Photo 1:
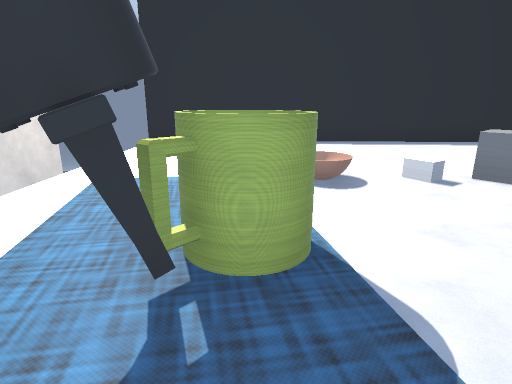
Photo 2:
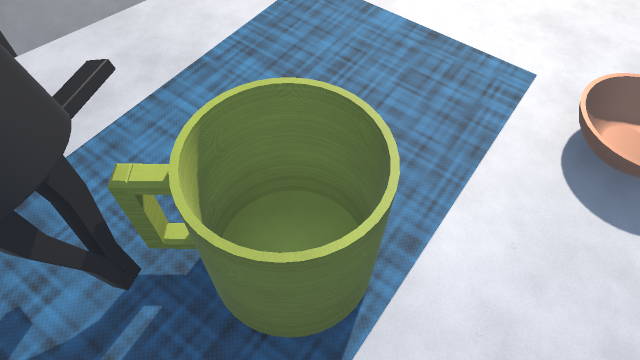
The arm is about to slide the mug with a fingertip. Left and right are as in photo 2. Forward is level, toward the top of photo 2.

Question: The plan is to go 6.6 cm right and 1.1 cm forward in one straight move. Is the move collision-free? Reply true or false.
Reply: false
